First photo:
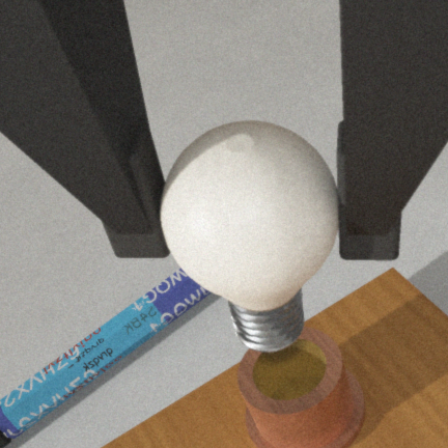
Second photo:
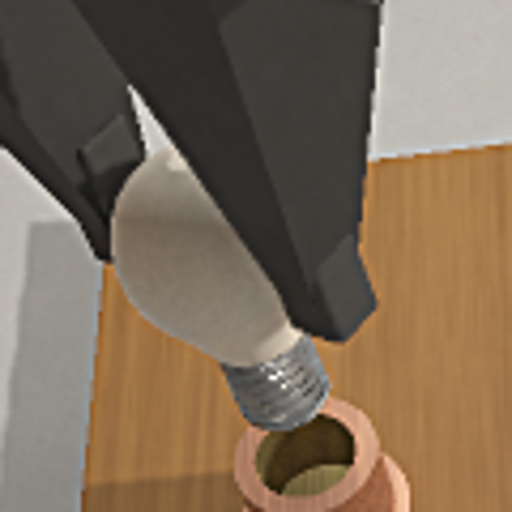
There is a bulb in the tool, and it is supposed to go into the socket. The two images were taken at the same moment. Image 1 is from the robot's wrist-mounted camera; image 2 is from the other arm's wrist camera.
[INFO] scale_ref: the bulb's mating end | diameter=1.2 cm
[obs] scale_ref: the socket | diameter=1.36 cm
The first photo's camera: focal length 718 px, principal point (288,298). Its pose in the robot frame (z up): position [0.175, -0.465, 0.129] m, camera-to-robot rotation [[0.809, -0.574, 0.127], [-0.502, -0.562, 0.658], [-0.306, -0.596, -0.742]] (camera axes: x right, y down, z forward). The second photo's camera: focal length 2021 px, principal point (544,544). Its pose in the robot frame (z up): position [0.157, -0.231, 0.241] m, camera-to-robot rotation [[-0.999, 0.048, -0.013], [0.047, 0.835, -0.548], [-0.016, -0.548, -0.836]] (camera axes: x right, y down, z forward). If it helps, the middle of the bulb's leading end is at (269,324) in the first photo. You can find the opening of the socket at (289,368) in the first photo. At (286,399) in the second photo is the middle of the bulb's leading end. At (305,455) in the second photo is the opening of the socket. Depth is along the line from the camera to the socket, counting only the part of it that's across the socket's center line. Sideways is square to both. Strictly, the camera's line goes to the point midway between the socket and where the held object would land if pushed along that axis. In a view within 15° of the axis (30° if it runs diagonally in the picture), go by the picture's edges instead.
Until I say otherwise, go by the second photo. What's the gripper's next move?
Tilt the bulb's back end 2° right and 9° towards the camera, pivoting on its leading end. Then guide it straight in.
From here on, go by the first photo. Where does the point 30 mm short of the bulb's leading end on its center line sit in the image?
(248,194)
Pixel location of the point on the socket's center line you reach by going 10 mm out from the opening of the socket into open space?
(276,333)
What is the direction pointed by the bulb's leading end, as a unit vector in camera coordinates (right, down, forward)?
[0.08, 0.61, 0.79]
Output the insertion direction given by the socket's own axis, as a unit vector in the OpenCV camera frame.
[0.22, 0.65, 0.72]
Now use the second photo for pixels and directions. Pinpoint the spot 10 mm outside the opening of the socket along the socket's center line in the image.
(288,409)
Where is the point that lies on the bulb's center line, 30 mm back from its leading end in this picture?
(207,219)
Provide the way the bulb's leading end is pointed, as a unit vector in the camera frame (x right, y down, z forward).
[0.21, 0.64, 0.74]
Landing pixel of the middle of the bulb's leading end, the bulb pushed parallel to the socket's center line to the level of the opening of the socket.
(308,456)
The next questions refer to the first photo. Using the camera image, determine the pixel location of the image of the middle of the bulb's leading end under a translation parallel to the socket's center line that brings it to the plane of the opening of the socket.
(286,368)
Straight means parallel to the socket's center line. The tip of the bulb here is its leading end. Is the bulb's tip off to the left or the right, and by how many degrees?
The left, 7°
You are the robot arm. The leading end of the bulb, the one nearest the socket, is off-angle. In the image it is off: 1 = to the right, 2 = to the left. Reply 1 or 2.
2
